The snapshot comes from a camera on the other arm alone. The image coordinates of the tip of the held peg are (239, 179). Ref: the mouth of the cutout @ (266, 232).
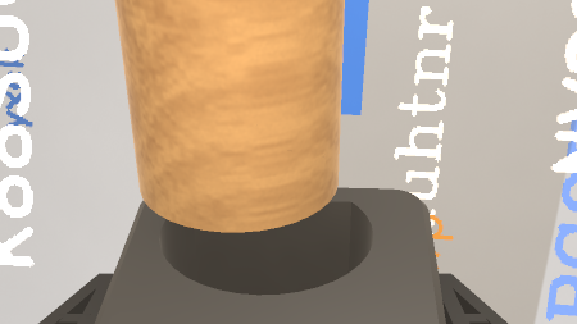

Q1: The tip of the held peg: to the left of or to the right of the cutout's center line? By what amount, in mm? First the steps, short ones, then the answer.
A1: Tip at (239, 179), cutout at (266, 232)
Gap along the axis ≈ 7.0 mm
Pushed straight in, it lands at (240, 211)
Its miss has a component of 24.9 px left
Scale that way ≈ 5.17 px/mm
Offset = 24.9 / 5.17 = 4.8 mm
Answer: left, 4.8 mm
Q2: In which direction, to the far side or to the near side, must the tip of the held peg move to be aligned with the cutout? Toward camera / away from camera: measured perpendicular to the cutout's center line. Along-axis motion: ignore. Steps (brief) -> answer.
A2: Tip at (239, 179), cutout at (266, 232)
Gap along the axis ≈ 7.0 mm
Pushed straight in, it lands at (240, 211)
Its miss has a component of 21.3 px to the far side
Scale that way ≈ 2.69 px/mm
Offset = 21.3 / 2.69 = 7.9 mm
Answer: near side
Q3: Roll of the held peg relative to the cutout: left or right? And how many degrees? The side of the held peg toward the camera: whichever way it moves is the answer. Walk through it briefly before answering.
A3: Across its tip, its midline runs from (143, 199) to (328, 161)
Matched to the cutout, that would run from (142, 177) to (337, 182)
So it's rolled about 26° right
Answer: right, 26°
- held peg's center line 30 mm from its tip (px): (232, 22)
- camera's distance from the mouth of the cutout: 15.9 cm
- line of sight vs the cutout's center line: 58°
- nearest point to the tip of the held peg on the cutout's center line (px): (265, 199)
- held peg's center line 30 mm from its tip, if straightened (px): (232, 22)
